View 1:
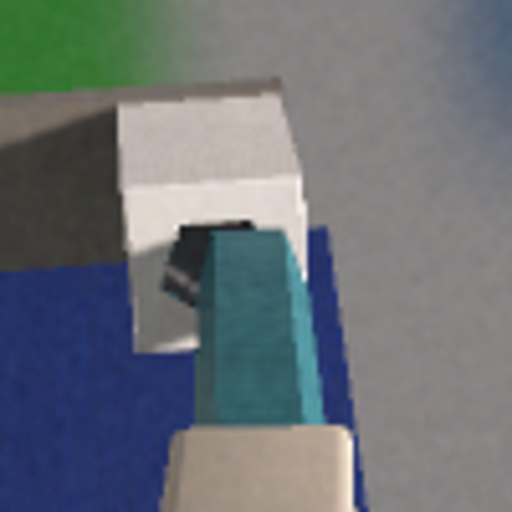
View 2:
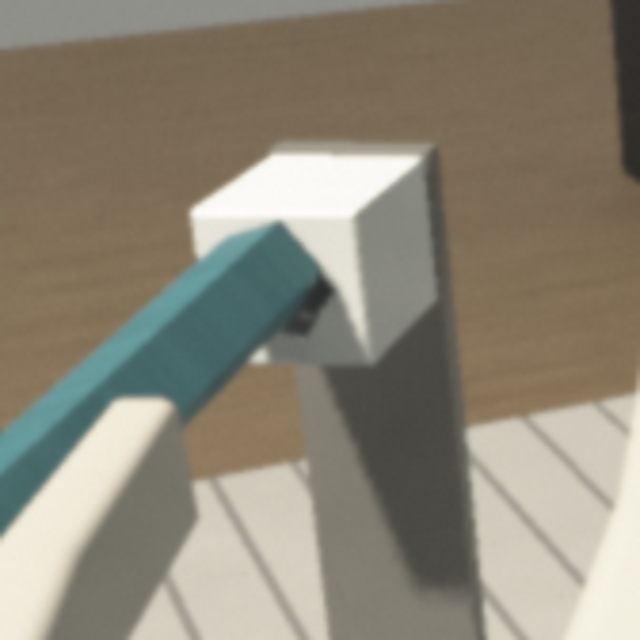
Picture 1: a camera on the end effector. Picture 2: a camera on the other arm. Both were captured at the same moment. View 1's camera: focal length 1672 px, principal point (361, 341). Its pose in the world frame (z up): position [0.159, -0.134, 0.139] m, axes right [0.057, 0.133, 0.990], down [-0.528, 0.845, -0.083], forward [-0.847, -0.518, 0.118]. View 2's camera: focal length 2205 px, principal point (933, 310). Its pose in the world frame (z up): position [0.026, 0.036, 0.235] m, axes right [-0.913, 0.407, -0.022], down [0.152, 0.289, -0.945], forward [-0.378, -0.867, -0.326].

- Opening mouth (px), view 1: (217, 268)
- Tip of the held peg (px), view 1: (251, 272)
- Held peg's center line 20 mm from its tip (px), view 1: (255, 353)
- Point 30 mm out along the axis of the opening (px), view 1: (237, 394)
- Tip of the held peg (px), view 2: (271, 266)
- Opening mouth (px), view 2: (281, 289)
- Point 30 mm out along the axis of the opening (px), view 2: (183, 370)
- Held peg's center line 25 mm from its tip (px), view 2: (191, 343)
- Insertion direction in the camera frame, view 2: [0.10, -0.33, 0.94]
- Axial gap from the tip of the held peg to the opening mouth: 1.9 mm
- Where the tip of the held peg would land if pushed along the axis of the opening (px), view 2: (277, 262)
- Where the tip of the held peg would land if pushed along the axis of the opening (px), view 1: (249, 265)

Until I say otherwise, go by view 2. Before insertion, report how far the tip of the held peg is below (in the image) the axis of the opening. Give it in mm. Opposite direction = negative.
-3.8

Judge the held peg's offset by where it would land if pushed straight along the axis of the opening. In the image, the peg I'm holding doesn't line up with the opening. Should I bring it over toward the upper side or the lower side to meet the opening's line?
lower

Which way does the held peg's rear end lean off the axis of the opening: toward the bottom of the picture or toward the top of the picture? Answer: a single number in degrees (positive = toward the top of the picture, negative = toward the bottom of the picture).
-3

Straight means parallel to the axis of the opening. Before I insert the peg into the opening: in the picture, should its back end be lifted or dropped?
Lifted

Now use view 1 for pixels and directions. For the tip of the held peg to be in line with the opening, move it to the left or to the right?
Left
